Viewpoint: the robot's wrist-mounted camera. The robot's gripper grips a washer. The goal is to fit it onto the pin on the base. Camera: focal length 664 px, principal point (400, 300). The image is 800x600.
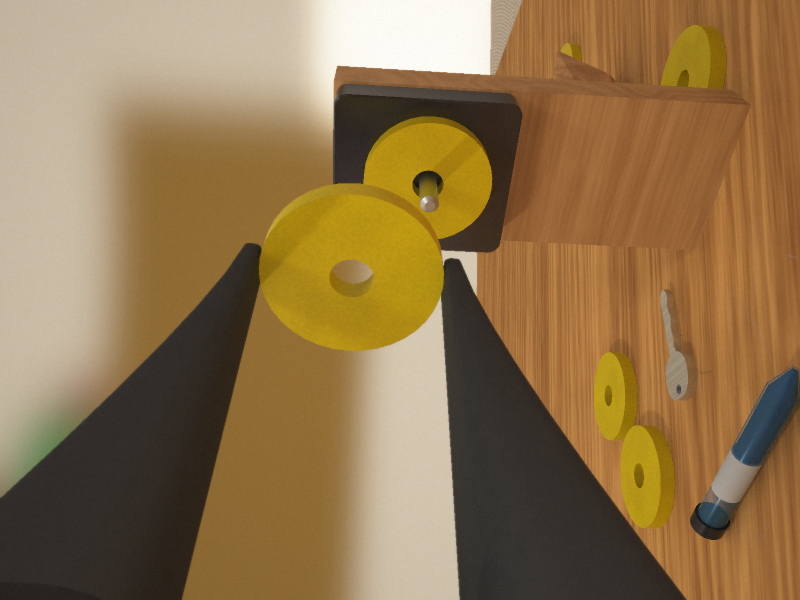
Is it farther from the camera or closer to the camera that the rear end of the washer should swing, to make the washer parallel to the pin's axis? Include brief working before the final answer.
Leading end at (353, 265)
10 mm back along its center line: (350, 287)
If it were straight, that would be at (351, 288)
The difference has a component of 1.0 px closer to the camera
At about 3.56 px/mm, that's 1.0 / 3.56 = 0.3 mm
Its rear end leans asin(0.3 / 10) = 2° that way, so its leading end points farther from the camera
Answer: Farther

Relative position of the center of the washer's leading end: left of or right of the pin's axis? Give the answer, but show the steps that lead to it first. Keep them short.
Leading end at (353, 265), pin at (429, 206)
Gap along the axis ≈ 53.4 mm
Pushed straight on, it lands at (361, 170)
Its miss has a component of 67.9 px left
Scale that way ≈ 3.19 px/mm
Offset = 67.9 / 3.19 = 21.3 mm
Answer: Left

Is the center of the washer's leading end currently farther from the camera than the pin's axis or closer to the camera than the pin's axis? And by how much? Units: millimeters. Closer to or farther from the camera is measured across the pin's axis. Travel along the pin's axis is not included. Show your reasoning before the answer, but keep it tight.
Leading end at (353, 265), pin at (429, 206)
Gap along the axis ≈ 53.4 mm
Pushed straight on, it lands at (361, 170)
Its miss has a component of 36.2 px closer to the camera
Scale that way ≈ 2.9 px/mm
Offset = 36.2 / 2.9 = 12.5 mm
Answer: 12.5 mm closer

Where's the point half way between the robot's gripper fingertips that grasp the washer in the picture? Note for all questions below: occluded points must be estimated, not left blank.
(352, 266)

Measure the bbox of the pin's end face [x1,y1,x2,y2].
[424, 201, 435, 210]

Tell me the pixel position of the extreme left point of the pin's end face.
(424, 206)

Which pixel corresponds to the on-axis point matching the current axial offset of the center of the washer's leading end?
(439, 305)
